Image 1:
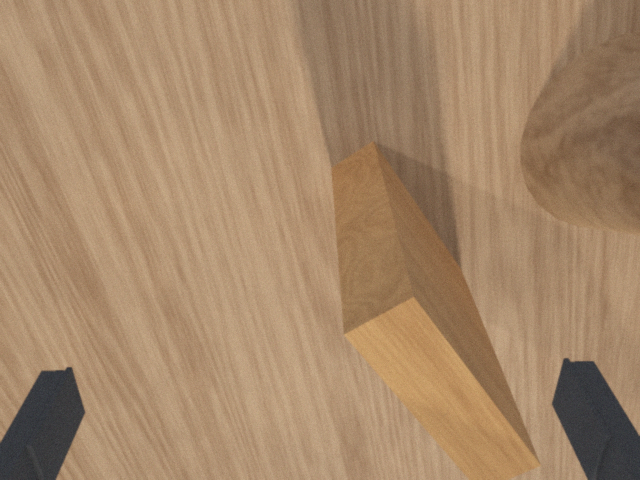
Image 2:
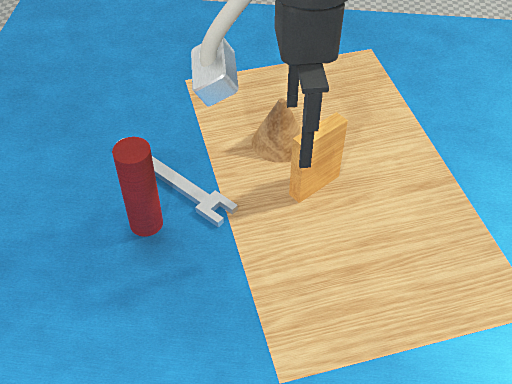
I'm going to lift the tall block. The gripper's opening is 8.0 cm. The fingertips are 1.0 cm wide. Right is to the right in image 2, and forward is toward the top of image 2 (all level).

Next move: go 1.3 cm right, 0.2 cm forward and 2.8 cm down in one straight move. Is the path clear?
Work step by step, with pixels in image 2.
Path of the gripper's tip: (298, 135) to (309, 153)
Height above the table: 11.1 cm to 8.4 cm
Nothing is in the way.
Answer: Yes.
